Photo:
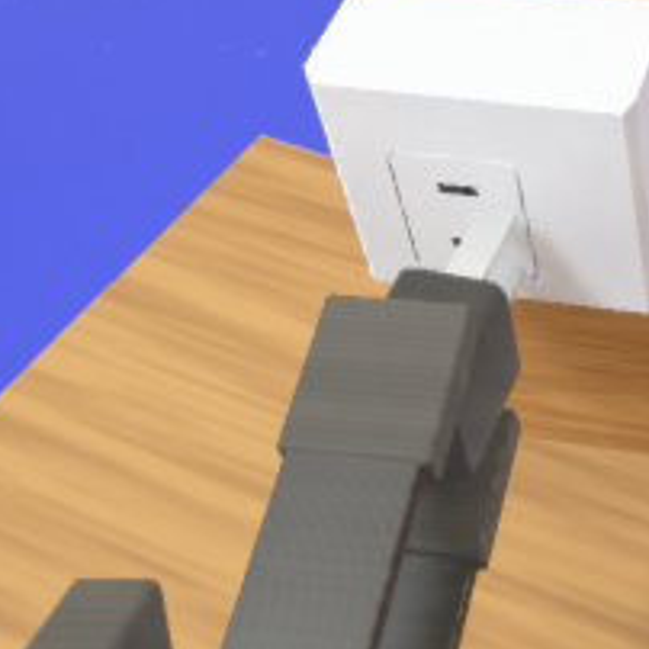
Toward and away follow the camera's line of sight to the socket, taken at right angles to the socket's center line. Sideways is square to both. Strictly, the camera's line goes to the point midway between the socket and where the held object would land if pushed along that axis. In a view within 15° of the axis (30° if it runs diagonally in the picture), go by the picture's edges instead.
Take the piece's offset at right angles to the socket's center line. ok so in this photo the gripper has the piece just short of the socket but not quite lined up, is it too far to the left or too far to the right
too far to the right
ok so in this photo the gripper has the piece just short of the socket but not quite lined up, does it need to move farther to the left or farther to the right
farther to the left
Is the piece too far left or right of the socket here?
right
